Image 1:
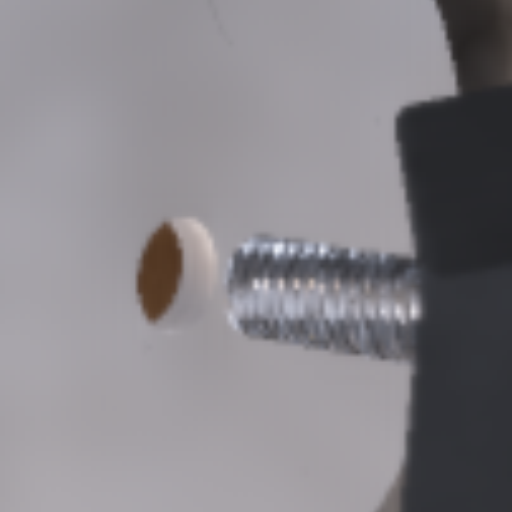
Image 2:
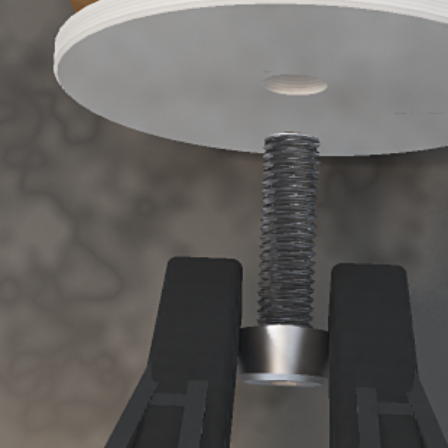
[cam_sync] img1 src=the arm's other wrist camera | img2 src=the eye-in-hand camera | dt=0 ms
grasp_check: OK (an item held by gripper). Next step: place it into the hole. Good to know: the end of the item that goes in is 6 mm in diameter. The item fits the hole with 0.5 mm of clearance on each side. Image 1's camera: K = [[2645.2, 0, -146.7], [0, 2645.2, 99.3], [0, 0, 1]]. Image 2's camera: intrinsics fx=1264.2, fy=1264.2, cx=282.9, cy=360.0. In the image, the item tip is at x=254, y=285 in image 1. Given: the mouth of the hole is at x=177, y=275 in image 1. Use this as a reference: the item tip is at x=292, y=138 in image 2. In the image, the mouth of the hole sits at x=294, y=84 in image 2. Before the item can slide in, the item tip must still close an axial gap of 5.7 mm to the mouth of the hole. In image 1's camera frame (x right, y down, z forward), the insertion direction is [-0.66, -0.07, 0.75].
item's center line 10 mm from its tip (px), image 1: x=395, y=308
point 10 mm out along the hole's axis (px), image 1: x=310, y=297
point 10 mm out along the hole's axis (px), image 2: x=290, y=179
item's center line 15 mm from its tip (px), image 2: x=286, y=281
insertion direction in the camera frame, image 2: [0.04, -0.99, 0.09]
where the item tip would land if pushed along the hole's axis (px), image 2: x=294, y=85
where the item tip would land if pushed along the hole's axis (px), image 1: x=179, y=273
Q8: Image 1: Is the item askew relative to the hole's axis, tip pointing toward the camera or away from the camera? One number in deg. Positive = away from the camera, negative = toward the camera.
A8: 0.0
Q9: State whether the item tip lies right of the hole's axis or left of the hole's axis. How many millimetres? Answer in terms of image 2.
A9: 0.0 mm
